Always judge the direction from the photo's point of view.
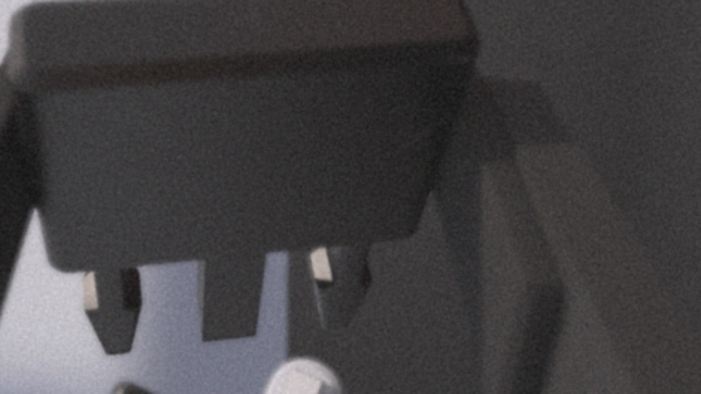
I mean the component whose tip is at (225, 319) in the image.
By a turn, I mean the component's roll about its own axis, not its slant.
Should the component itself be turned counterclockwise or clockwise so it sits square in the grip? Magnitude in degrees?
clockwise, 9°
